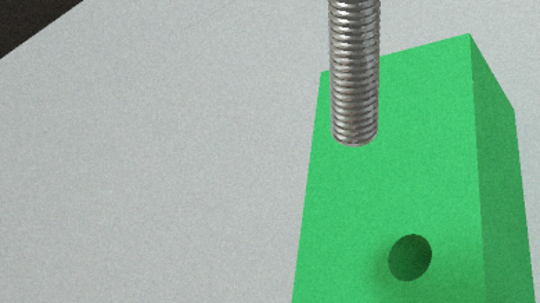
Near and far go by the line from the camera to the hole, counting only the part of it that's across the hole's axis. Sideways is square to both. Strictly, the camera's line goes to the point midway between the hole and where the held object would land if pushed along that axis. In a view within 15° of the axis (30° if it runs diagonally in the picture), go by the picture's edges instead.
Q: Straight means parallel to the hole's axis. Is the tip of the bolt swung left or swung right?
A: It's swung left.
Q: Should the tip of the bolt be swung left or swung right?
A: It should be swung right.
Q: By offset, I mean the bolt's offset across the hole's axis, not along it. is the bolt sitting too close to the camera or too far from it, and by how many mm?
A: too far from the camera, 12 mm
